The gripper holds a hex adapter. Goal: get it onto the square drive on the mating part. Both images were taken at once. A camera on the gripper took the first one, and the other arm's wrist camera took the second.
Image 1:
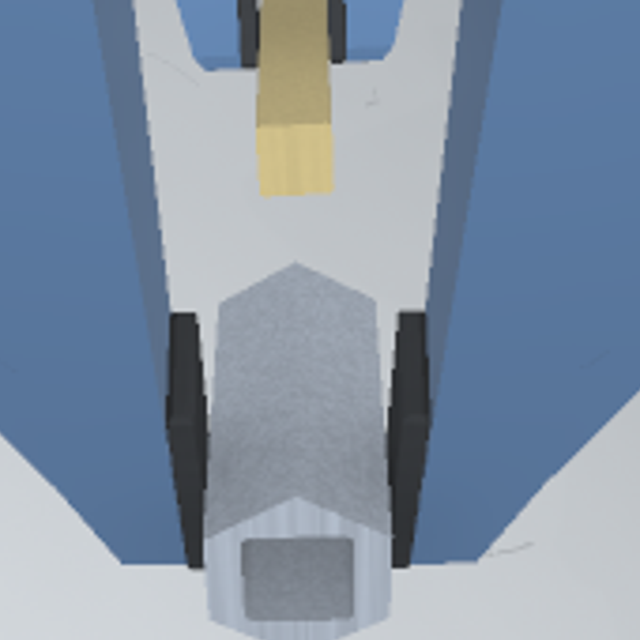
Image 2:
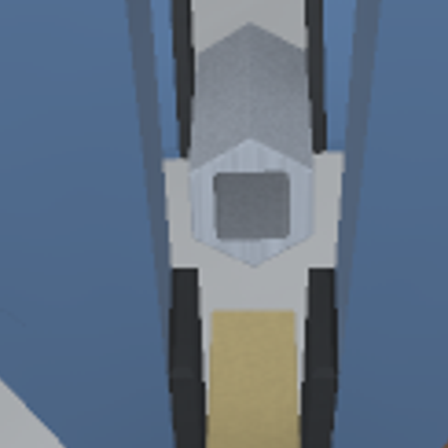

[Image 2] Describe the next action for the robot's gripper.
Shift the hex adapter 1.4 mm to the near side. Then slide it straight on.
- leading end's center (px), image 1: (297, 337)
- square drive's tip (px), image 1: (295, 160)
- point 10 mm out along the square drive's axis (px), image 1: (295, 220)
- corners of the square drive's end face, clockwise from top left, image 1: (254, 127), (331, 122), (334, 193), (260, 197)
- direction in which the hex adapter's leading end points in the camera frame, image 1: [0.03, -0.68, 0.73]
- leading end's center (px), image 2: (252, 206)
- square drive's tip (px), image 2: (253, 345)
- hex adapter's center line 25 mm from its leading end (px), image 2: (252, 88)
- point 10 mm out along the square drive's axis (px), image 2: (253, 277)
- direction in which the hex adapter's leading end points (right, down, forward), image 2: [0.00, 0.65, -0.76]
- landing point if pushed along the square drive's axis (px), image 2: (251, 360)
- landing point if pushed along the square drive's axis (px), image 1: (297, 176)
